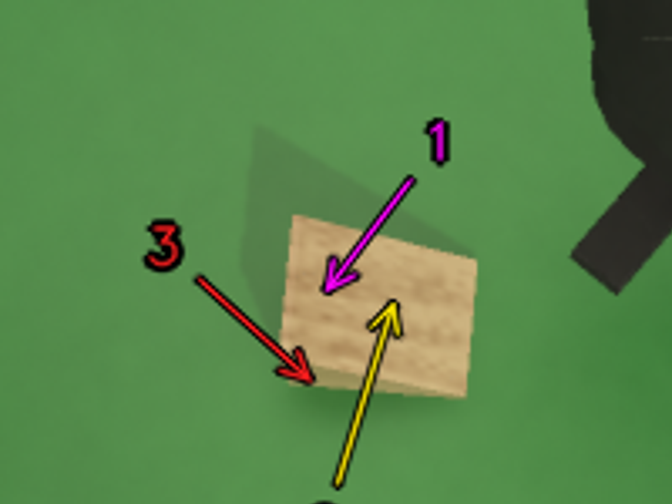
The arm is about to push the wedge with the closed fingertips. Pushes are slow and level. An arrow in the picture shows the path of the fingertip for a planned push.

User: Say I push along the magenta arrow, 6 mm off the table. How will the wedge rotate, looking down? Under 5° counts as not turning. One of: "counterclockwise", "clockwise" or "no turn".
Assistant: counterclockwise
